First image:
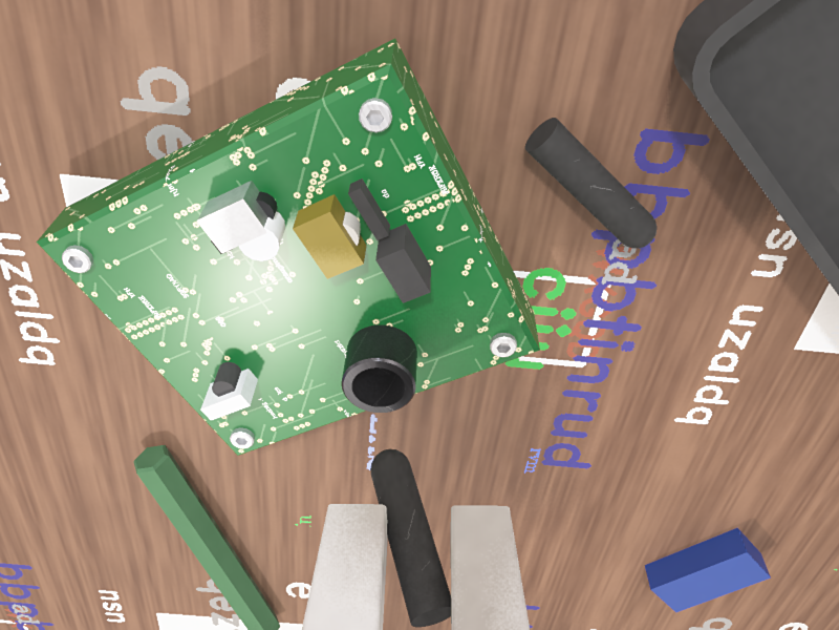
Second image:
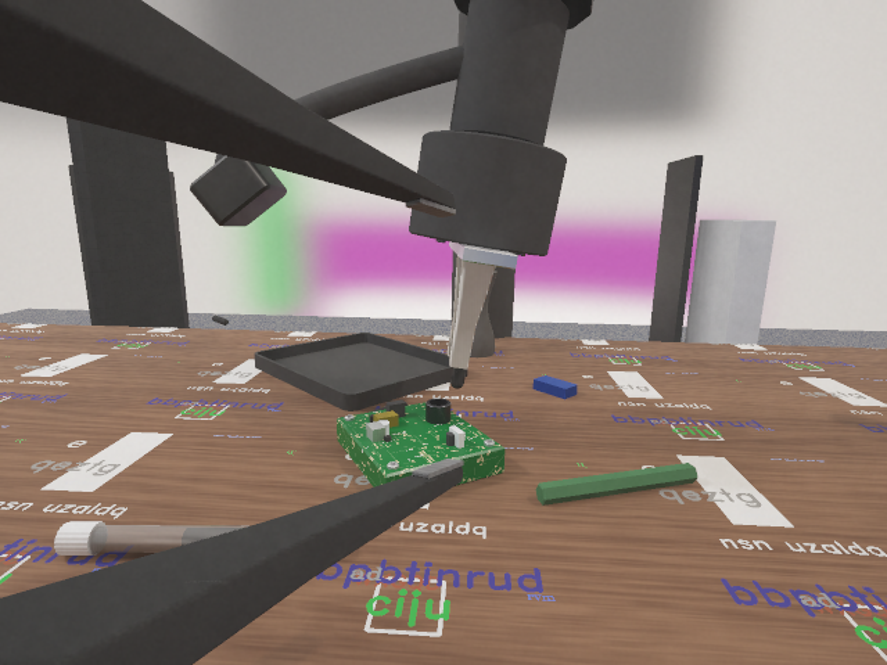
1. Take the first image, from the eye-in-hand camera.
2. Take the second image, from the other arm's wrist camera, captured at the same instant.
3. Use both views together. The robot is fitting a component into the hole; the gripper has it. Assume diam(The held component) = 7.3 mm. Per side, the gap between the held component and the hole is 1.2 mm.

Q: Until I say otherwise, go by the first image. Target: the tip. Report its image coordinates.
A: (385, 452)
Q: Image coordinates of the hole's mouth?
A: (378, 387)
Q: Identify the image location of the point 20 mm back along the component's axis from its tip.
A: (415, 555)
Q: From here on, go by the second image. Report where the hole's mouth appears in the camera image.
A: (438, 402)
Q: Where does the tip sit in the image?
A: (455, 388)
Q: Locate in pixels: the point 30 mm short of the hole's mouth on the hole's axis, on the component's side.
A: (439, 348)
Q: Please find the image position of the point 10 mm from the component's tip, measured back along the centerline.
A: (459, 370)
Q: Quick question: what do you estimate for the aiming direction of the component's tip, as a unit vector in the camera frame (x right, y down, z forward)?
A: [-0.21, 0.97, -0.09]
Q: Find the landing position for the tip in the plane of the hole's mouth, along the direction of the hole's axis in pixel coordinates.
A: (455, 401)
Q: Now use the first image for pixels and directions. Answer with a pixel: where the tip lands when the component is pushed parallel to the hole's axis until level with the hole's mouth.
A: (388, 424)
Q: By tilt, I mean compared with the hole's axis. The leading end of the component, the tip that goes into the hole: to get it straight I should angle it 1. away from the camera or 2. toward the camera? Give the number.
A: 1
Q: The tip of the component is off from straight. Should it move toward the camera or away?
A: away
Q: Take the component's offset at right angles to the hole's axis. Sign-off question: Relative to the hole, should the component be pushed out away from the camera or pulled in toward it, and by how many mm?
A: In toward the camera, 9.2 mm
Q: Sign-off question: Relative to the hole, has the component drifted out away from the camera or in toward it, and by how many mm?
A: Out away from the camera, 9.2 mm
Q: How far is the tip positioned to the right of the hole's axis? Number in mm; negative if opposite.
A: +2.5
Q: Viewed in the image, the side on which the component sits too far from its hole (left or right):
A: Right
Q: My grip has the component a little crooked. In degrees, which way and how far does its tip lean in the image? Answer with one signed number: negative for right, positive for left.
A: 18.5°
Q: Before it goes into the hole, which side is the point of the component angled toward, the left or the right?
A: It's angled toward the left.
